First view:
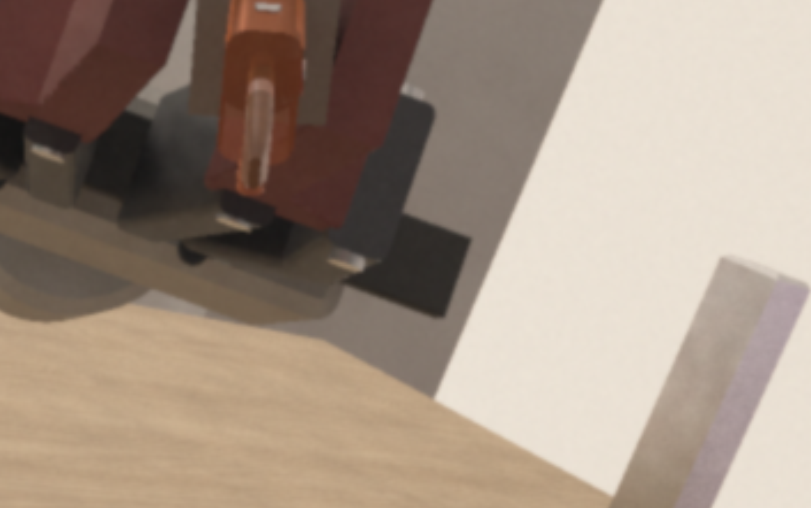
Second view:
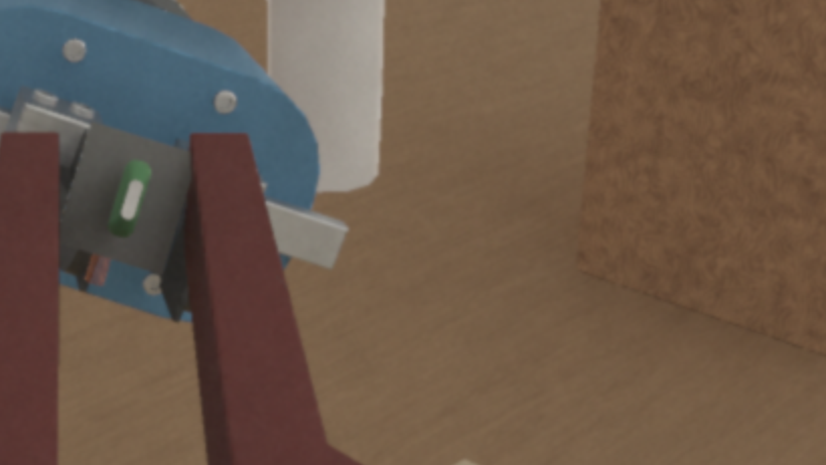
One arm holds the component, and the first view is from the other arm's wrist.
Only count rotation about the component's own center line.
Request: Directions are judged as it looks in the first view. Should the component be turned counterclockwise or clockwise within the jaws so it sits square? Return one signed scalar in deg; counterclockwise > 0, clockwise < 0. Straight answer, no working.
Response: -17.2
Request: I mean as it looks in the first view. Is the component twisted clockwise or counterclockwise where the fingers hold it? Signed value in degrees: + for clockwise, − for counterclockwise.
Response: -17.2
